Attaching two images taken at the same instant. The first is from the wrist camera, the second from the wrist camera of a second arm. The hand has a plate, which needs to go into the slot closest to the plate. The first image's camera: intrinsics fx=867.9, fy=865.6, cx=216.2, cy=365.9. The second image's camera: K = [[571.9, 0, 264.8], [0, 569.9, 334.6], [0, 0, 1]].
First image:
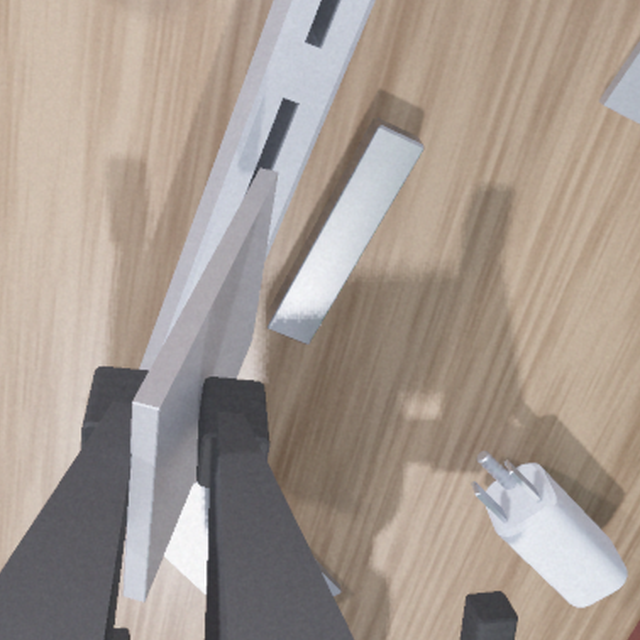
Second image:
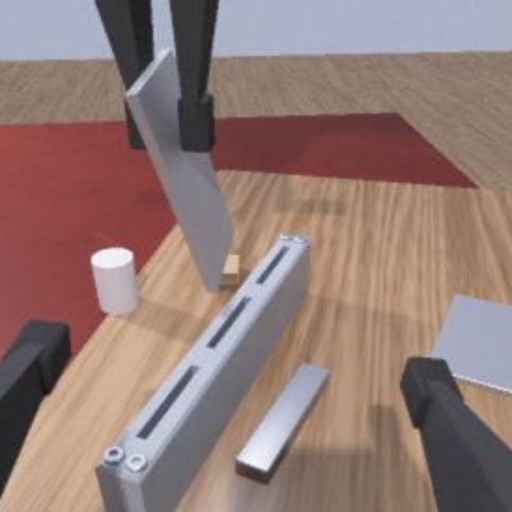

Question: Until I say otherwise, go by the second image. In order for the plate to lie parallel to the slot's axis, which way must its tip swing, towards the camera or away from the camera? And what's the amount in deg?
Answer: towards, 4 degrees

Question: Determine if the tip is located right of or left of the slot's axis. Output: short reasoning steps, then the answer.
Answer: Tip at (222, 260), slot at (230, 320)
Gap along the axis ≈ 32.4 mm
Pushed straight in, it lands at (225, 327)
Its miss has a component of 4.9 px left
Scale that way ≈ 2.32 px/mm
Offset = 4.9 / 2.32 = 2.1 mm
=> left

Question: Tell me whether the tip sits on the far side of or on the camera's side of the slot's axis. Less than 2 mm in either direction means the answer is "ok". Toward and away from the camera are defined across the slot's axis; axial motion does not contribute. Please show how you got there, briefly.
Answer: The second image: tip at (222, 260), slot at (230, 320)
The first image: tip at (256, 259), slot at (258, 183)
Let g be the gap along the axis, d the offset away from the second image's camera, and s the offset to the right in the second image
s ≈ -2.1 mm
In the second image it looks 23.9 mm out along the axis: 0.82 g + 0.57 d = 23.9
In the first image it looks 15.4 mm out along the axis: 0.34 g - 0.94 d + 0.03 s = 15.4
Solving: g = 32.4 mm, d = -4.7 mm
=> camera's side

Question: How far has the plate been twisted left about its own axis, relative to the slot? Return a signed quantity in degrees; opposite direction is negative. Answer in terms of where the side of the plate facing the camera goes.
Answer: -13

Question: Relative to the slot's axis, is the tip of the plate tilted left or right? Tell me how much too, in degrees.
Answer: right, 16 degrees

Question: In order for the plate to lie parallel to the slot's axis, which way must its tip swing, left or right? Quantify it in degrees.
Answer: left, 16 degrees
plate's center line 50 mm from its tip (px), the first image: (187, 407)
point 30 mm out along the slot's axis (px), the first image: (264, 233)
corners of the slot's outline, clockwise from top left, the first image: (283, 97), (299, 103), (236, 260), (220, 255)
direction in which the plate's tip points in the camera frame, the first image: [0.26, -0.58, 0.77]
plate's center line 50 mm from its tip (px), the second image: (177, 142)
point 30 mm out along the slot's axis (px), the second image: (227, 260)
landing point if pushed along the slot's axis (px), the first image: (251, 202)

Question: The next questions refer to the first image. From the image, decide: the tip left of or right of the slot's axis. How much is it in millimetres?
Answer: left, 2.2 mm
